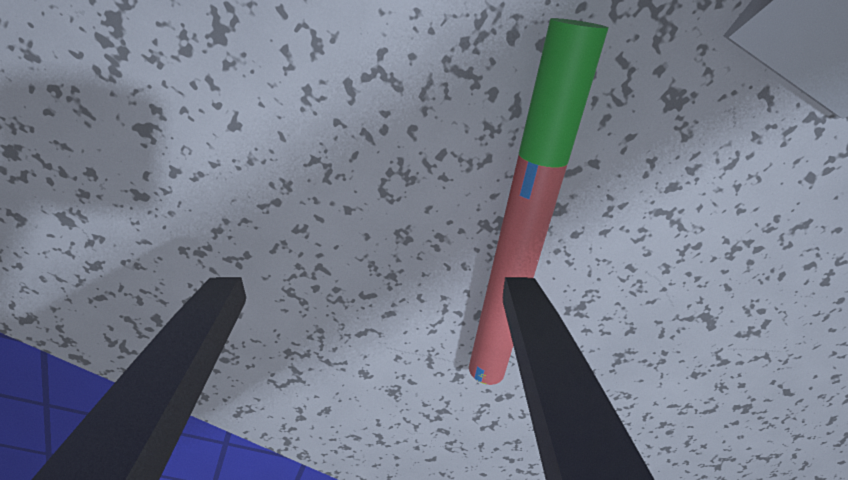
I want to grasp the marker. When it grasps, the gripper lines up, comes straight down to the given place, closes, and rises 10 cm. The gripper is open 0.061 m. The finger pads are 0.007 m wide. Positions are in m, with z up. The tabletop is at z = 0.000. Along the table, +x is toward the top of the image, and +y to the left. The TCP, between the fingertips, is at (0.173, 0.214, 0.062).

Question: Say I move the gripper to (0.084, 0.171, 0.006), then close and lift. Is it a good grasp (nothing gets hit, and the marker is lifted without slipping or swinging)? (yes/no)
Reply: yes
